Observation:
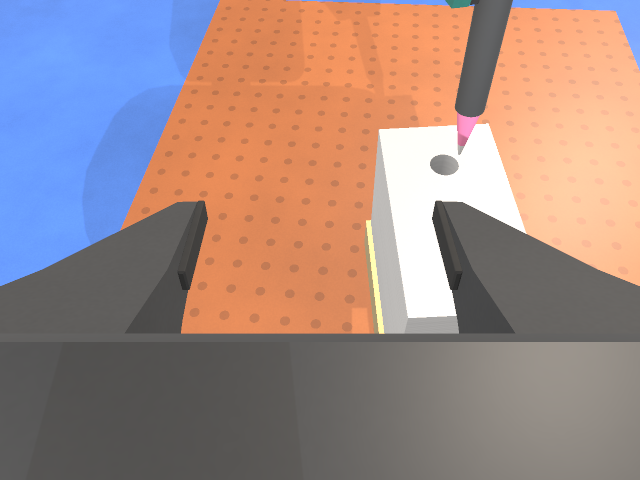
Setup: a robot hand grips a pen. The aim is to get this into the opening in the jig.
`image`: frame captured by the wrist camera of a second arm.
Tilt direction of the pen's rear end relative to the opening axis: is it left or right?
Left
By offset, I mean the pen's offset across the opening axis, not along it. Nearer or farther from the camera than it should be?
farther
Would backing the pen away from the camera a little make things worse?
Yes
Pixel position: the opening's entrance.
(444, 164)
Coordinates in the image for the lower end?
(459, 153)
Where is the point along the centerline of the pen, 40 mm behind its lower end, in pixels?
(486, 34)
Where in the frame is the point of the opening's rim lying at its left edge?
(430, 161)
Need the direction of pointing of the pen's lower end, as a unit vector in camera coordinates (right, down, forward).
[0.06, 0.59, 0.81]
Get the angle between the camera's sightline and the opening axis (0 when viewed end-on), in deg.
45°
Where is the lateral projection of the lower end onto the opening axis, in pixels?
(446, 156)
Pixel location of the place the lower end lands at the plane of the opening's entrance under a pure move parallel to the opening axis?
(457, 161)
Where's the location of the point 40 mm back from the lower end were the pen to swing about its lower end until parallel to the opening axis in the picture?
(491, 35)
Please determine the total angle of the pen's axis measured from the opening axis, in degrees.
2°
